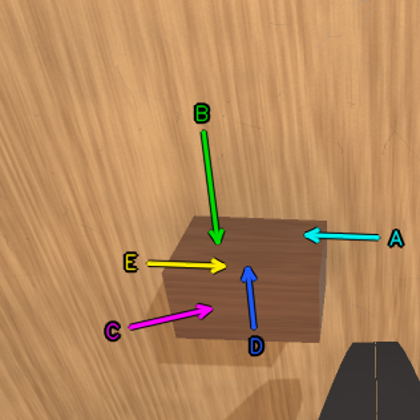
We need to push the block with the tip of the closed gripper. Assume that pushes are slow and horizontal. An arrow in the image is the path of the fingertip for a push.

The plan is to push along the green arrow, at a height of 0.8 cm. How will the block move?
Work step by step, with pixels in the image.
The push goes from (203, 132) to (217, 241).
In the image, it goes mostly down.
The center of mass is at (254, 277). Projected to the push's height, it's at (259, 259).
The push's line passes left of the center of mass.
Pushing down, left of the center of mass, turns it counterclockwise.
Answer: It slides, and turns counterclockwise by about 20° (seen from above).
